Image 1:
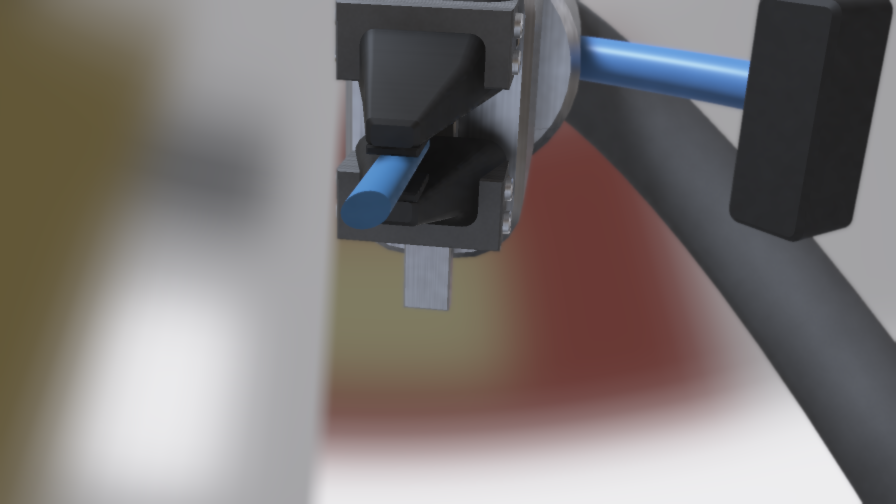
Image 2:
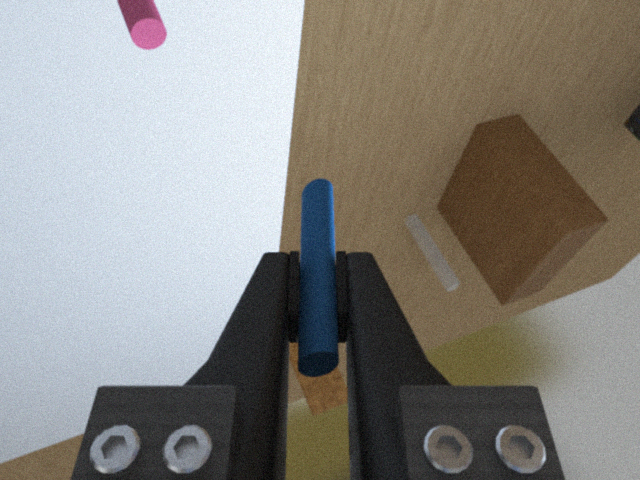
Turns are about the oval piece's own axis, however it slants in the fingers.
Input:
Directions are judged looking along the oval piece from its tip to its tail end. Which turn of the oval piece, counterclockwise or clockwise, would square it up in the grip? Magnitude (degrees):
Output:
clockwise, 24 degrees
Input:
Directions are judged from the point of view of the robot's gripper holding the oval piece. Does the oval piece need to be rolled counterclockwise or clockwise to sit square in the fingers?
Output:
counterclockwise
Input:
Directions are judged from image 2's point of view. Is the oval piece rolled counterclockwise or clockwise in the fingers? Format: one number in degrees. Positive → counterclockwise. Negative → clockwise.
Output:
-24
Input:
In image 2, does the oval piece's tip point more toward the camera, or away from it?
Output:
away
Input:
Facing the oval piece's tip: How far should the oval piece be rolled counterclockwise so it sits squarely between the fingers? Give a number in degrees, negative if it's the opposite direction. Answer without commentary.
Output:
-24
